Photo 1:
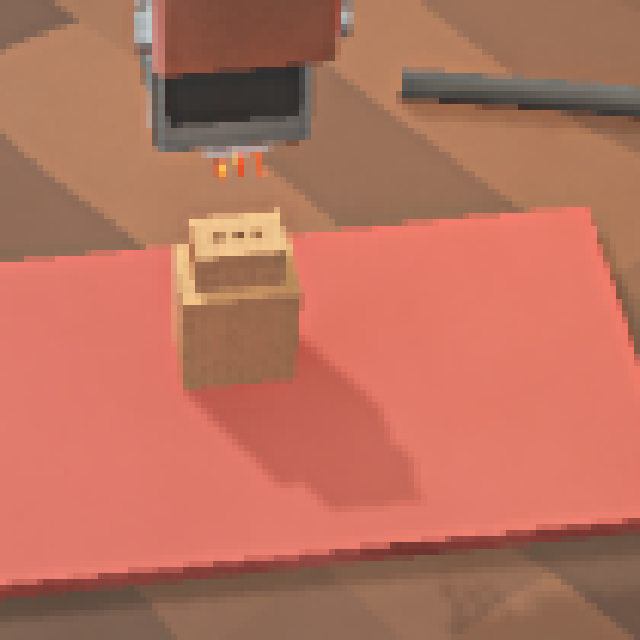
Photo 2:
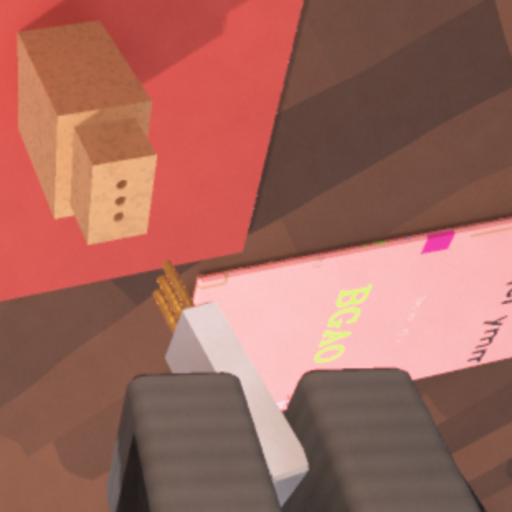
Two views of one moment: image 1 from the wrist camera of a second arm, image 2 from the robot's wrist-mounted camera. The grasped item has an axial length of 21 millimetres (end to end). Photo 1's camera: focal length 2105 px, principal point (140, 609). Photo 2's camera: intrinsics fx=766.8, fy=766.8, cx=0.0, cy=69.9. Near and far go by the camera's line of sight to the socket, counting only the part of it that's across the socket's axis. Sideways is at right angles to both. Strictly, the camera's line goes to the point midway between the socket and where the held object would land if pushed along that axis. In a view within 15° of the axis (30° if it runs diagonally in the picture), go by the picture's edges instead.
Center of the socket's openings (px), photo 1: (237, 235)
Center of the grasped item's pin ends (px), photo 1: (240, 175)
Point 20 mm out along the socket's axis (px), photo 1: (241, 126)
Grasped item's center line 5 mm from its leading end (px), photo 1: (237, 150)
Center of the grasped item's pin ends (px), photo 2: (161, 278)
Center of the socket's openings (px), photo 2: (121, 201)
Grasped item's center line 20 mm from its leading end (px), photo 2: (269, 477)
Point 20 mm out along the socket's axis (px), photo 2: (197, 350)
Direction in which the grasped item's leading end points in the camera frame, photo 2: [-0.30, -0.64, 0.71]
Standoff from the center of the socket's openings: 11.4 mm
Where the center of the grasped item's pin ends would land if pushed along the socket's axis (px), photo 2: (121, 200)
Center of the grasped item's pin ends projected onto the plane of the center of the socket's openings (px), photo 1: (238, 235)

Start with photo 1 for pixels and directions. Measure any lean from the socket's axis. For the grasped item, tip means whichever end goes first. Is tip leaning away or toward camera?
away

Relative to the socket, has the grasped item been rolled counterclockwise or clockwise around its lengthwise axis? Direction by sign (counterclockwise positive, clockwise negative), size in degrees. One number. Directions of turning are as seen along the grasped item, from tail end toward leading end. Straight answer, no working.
-2

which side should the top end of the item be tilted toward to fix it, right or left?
right

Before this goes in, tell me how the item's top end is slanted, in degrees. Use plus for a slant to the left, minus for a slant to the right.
+6°

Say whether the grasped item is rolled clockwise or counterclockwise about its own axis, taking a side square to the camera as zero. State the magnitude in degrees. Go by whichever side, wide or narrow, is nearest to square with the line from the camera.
Hard to tell from this view: somewhere between 27° clockwise and 16° counterclockwise. A closer look or another angle would help.

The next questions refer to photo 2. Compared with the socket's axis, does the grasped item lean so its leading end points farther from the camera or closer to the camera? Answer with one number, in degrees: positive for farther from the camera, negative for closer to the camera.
-8

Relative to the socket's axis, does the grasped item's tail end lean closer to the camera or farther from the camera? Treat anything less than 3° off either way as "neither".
Farther
